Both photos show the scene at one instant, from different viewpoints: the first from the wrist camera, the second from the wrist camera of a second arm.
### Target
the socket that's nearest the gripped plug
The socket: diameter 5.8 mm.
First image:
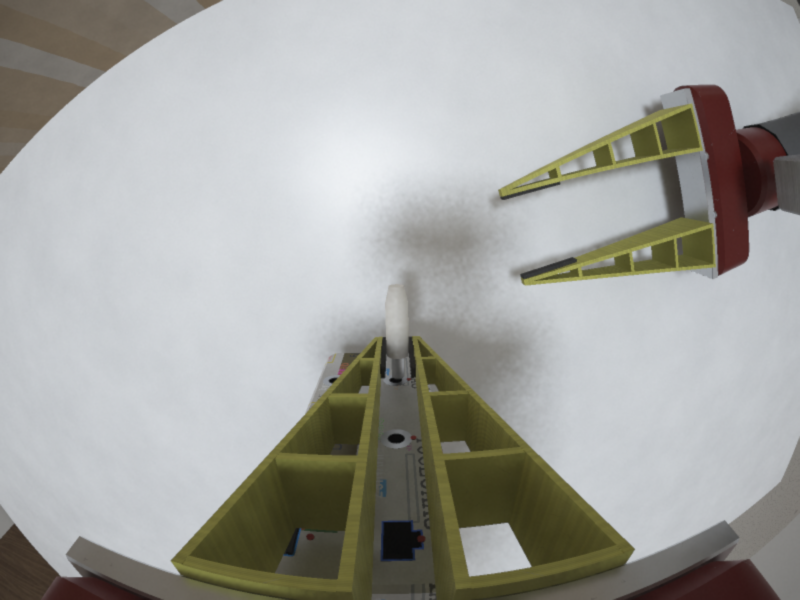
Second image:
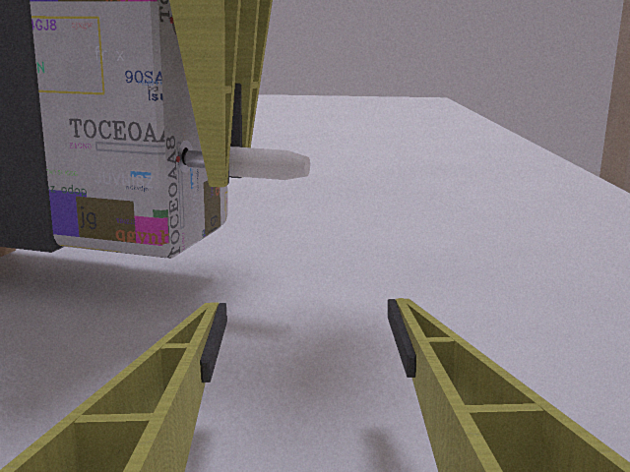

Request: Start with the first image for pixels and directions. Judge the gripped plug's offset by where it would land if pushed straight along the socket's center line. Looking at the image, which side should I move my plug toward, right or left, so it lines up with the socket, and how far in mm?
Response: Left, 1.2 mm
